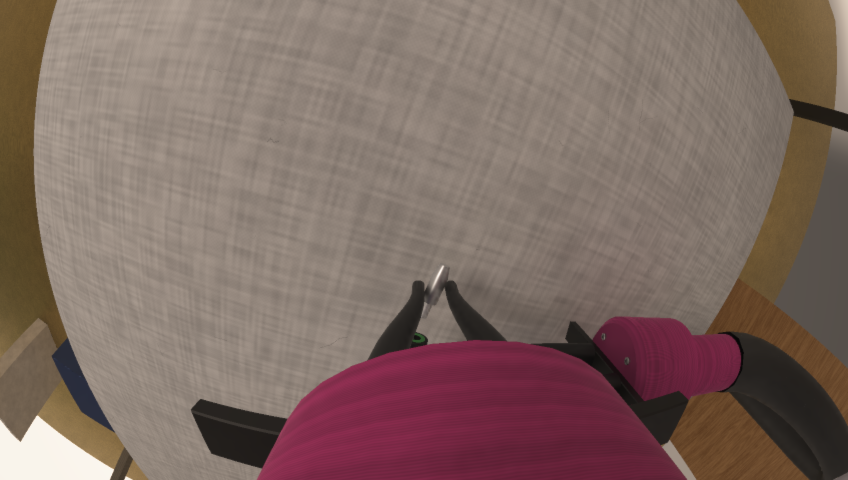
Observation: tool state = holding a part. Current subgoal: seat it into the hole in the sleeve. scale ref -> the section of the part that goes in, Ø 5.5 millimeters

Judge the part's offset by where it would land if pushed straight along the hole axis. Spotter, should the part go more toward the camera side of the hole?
Yes
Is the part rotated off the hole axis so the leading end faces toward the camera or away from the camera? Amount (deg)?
Toward, 1°
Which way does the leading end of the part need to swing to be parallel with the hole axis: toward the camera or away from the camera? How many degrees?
Away, 1°
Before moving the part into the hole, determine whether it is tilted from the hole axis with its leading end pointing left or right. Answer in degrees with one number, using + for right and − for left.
-11
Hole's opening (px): [415, 337]
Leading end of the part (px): [421, 317]
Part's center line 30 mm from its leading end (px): [442, 272]
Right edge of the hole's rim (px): [420, 338]
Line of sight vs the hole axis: 62°
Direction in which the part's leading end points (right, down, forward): [-0.38, 0.91, 0.17]
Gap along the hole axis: 9 mm
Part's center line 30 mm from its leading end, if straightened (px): [432, 269]
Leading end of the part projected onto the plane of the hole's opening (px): [418, 330]
